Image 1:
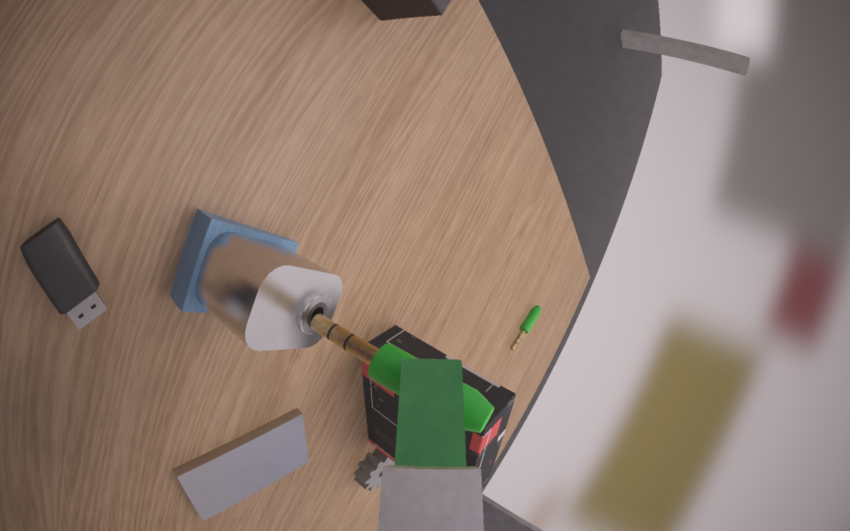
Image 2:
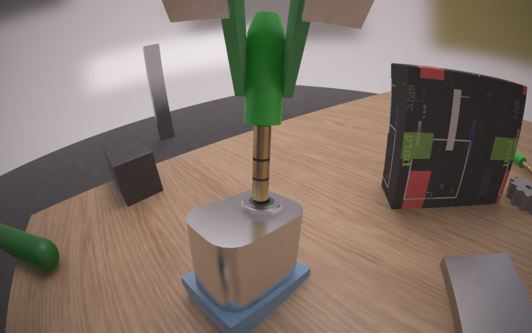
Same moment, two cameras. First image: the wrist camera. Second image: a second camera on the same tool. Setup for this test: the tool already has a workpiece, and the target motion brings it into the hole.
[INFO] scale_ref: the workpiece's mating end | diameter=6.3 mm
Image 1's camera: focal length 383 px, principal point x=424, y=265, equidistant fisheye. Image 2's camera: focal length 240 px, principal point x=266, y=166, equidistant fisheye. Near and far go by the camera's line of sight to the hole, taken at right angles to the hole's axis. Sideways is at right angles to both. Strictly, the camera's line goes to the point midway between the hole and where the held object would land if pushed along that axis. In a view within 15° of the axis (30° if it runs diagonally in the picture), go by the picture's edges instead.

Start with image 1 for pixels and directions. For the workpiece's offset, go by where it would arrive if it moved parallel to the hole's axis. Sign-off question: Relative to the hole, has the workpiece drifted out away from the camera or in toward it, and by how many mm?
In toward the camera, 1.8 mm

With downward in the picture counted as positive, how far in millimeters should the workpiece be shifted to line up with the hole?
-2.1 mm

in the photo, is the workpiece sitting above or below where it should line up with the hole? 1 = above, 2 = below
2
